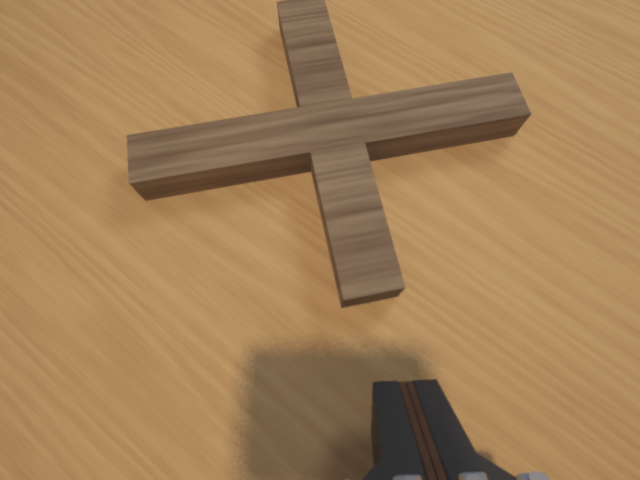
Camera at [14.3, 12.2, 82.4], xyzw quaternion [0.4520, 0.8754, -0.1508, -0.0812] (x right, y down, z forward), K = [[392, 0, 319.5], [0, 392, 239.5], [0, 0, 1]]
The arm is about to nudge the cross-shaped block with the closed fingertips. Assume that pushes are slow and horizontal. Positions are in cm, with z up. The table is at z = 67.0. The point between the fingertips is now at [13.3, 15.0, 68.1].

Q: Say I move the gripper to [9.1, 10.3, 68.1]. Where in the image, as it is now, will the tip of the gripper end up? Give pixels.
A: [355, 237]

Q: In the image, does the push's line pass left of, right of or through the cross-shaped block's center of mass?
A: Through it

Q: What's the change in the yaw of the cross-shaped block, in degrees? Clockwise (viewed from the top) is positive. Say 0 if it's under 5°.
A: 0

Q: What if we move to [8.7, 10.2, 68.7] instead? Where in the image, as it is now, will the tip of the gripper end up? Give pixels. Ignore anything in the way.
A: [360, 221]

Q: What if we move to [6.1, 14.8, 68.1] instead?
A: [493, 241]

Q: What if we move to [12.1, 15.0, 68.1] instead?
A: [421, 376]

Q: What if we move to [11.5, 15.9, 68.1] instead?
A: [454, 377]
